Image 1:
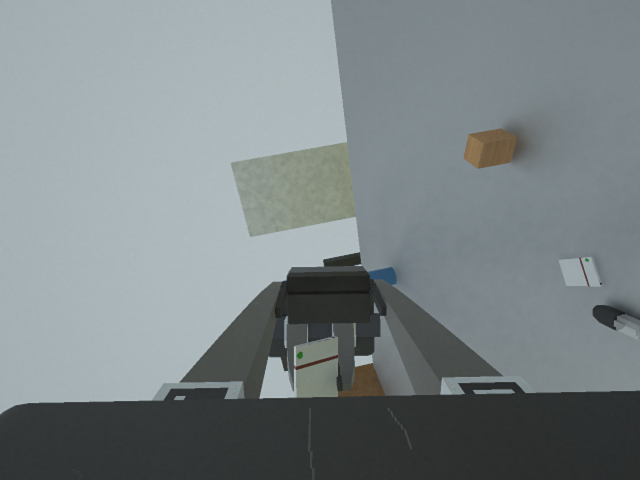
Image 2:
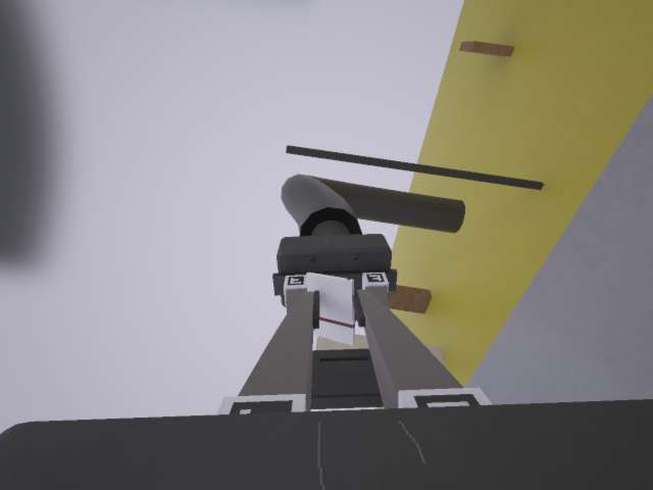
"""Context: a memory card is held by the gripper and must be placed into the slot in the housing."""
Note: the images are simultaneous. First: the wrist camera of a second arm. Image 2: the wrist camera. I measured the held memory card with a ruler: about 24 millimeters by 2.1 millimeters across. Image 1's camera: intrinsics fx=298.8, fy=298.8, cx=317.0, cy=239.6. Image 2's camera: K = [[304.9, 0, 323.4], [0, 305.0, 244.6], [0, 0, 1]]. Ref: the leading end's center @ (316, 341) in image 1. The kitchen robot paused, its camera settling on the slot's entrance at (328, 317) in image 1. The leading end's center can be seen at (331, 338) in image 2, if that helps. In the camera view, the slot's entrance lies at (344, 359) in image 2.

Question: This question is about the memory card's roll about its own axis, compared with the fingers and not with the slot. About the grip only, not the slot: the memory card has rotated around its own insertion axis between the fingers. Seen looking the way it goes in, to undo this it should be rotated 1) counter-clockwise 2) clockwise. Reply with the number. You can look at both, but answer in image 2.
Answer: 1

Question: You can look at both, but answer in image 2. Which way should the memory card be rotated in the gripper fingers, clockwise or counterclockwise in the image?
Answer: Counterclockwise

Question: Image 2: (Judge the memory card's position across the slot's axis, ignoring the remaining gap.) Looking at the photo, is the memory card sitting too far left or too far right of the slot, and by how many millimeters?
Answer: Too far left, 5.9 mm

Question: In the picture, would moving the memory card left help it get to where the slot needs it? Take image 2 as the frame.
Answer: No

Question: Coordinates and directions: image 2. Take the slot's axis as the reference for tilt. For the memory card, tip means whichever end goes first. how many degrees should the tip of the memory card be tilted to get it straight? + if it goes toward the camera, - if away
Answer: -3°

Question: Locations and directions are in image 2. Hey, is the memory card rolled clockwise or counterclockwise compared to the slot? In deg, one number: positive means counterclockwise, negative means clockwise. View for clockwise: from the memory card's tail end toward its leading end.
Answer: -32

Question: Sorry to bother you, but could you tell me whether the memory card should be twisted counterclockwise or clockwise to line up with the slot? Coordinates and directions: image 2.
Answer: Counterclockwise
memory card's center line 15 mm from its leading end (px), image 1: (316, 371)
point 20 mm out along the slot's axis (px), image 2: (343, 323)
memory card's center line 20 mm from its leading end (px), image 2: (330, 300)
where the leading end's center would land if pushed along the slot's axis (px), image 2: (332, 359)
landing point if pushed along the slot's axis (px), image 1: (316, 318)
